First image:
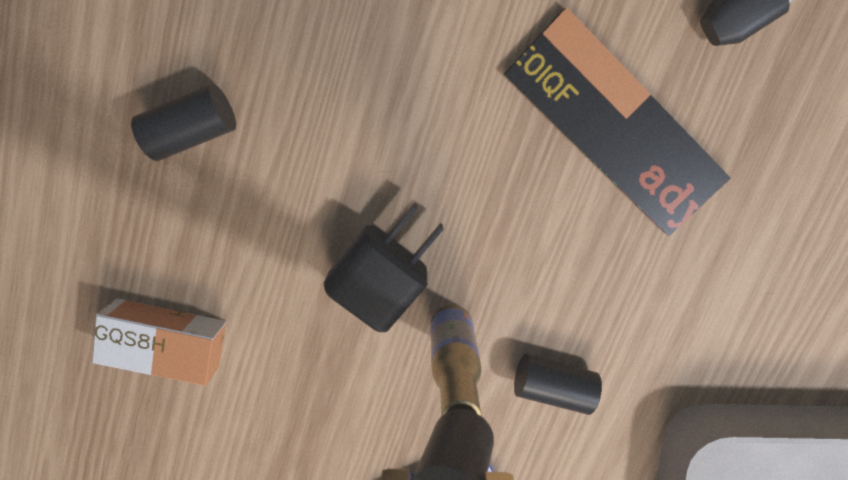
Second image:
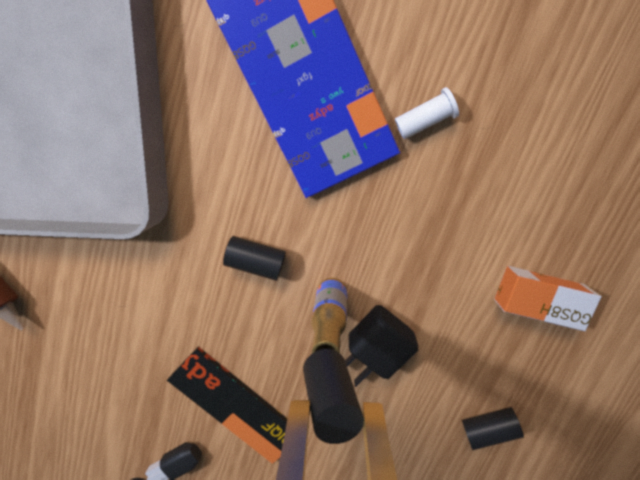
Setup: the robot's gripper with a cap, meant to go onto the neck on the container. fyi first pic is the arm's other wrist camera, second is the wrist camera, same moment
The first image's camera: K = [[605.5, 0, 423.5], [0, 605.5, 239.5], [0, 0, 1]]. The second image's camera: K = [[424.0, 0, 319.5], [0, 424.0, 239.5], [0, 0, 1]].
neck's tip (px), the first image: (461, 417)
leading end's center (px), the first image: (463, 437)
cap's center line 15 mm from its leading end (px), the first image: (454, 464)
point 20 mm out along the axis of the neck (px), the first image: (465, 458)
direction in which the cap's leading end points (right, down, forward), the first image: [0.22, -0.18, 0.96]
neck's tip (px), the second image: (325, 354)
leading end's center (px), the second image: (324, 366)
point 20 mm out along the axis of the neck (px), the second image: (322, 381)
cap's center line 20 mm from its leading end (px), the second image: (333, 401)
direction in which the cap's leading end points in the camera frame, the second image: [-0.15, -0.37, 0.92]
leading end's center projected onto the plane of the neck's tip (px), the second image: (325, 354)
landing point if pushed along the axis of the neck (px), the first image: (461, 418)

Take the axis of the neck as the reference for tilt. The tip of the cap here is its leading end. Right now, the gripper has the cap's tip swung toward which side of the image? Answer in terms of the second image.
Left

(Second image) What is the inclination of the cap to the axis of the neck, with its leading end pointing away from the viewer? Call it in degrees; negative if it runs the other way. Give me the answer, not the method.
-5

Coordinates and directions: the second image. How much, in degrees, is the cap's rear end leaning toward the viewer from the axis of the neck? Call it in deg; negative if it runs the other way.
-5

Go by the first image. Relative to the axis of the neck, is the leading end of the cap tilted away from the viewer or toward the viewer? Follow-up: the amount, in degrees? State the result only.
7 deg away

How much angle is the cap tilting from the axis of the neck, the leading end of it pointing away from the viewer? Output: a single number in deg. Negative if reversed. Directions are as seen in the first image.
7
